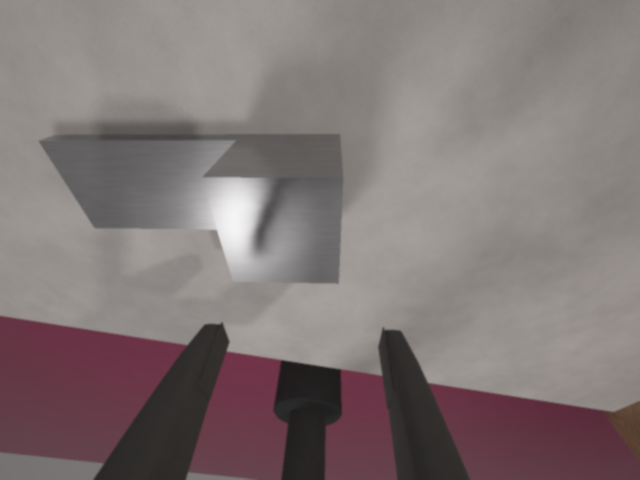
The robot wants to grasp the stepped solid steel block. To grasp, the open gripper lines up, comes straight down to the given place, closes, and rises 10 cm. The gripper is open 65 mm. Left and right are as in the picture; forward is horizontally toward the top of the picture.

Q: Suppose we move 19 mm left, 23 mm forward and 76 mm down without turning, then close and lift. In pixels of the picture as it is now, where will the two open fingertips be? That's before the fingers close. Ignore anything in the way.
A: [227, 198] and [334, 200]

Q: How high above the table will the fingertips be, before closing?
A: 15 mm

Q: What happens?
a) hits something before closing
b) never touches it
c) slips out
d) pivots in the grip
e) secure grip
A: a
